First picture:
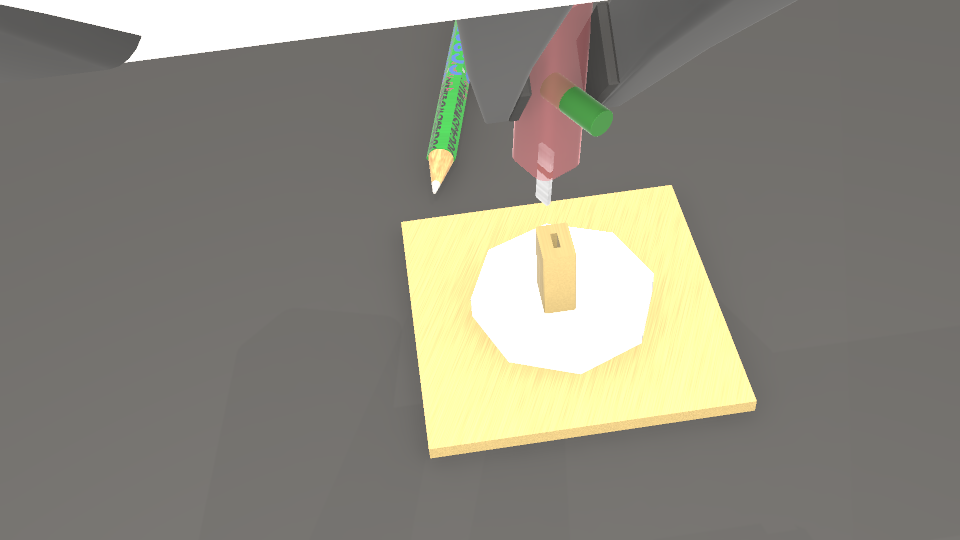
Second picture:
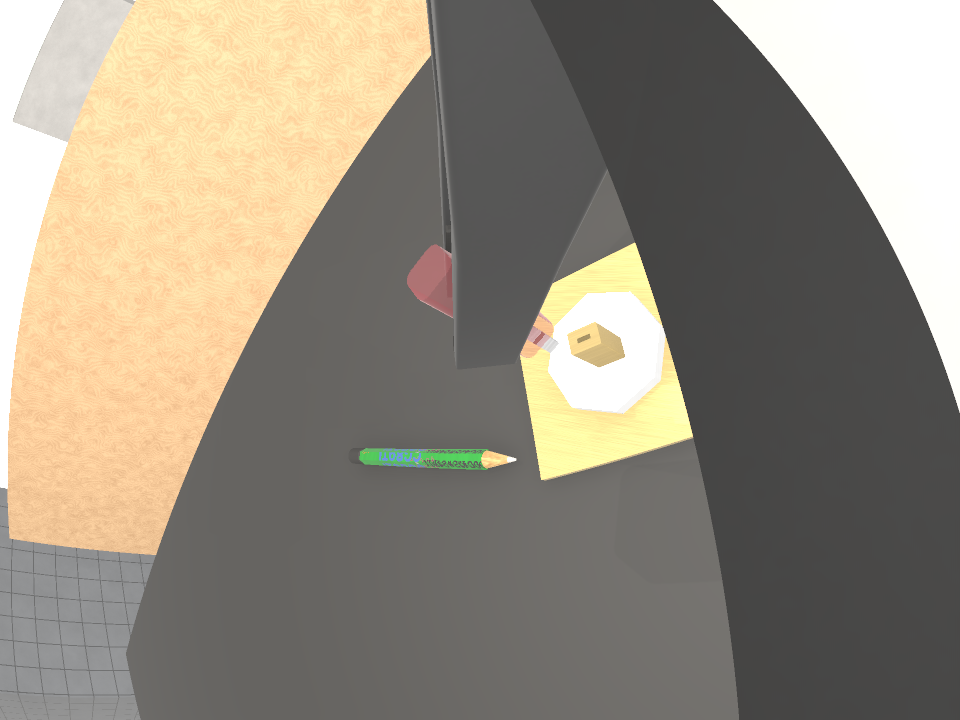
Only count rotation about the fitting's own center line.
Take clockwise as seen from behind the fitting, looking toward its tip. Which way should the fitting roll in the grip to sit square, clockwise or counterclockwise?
clockwise
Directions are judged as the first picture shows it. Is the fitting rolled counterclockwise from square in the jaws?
yes
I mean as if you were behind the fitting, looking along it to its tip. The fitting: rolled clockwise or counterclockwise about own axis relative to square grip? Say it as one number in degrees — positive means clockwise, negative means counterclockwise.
-30
